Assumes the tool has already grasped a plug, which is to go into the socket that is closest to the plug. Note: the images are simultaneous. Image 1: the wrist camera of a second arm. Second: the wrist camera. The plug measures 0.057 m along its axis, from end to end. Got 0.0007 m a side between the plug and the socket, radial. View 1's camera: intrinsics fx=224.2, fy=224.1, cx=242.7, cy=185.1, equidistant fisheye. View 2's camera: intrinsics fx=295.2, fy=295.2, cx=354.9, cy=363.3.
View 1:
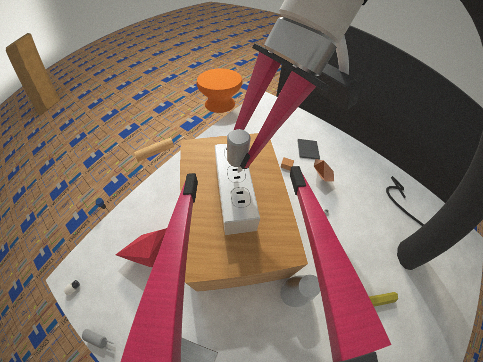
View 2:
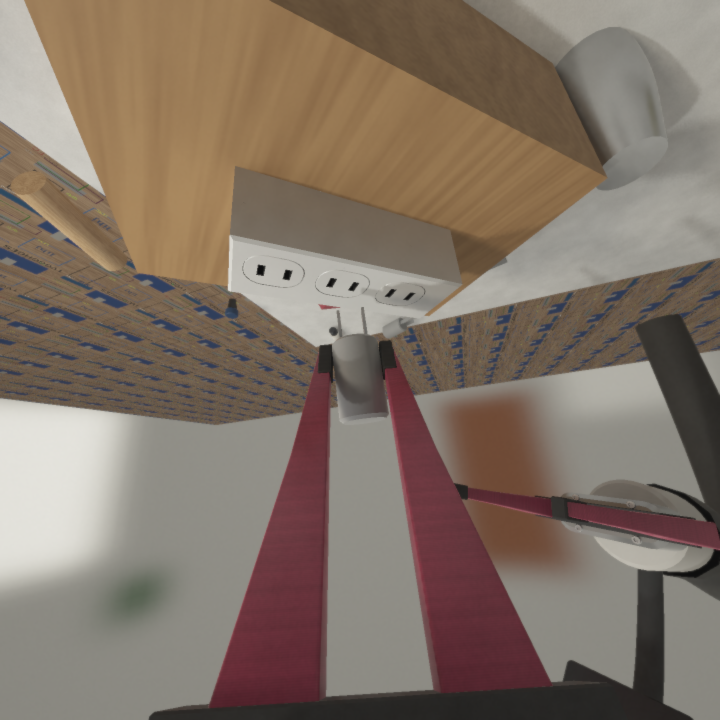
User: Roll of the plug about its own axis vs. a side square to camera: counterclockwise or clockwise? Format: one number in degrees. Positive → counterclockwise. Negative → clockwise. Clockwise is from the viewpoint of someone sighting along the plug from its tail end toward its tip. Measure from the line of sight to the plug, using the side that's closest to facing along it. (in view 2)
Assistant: -1
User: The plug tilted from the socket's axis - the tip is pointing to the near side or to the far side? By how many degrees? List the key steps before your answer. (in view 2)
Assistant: If it were straight, the plug would be seen about 61° from end-on
It's seen about 62° from end-on
Its tail end leans 62 - 61 = 1° to the far side, so its tip points to the near side
=> 1 degree to the near side
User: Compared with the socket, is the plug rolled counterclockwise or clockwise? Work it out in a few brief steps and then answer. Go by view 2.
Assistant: Across its tip, its midline runs from (336, 312) to (363, 309)
Matched to the socket, that would run from (337, 310) to (362, 312)
So it's rolled about 24° counterclockwise
=> Counterclockwise
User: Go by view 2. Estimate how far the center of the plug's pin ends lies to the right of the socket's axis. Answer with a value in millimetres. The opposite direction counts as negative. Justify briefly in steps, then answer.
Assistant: Tip at (350, 311), socket at (342, 284)
Gap along the axis ≈ 15.6 mm
Pushed straight in, it lands at (348, 285)
Its miss has a component of 5.3 px right
Scale that way ≈ 1.85 px/mm
Offset = 5.3 / 1.85 = 2.9 mm
=> 2.9
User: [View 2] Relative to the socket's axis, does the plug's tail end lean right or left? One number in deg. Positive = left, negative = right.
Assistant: -3
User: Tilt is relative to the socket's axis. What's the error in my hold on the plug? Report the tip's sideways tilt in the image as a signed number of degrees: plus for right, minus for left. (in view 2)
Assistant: -3°
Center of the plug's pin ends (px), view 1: (237, 168)
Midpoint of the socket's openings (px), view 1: (236, 173)
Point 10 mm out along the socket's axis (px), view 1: (236, 168)
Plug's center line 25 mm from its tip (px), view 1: (237, 155)
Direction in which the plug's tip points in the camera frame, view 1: [-0.05, 0.51, 0.86]
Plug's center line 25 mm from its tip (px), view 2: (356, 355)
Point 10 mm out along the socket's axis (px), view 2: (343, 301)
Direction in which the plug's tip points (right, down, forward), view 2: [-0.12, -0.95, 0.30]
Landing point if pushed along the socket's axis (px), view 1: (236, 175)
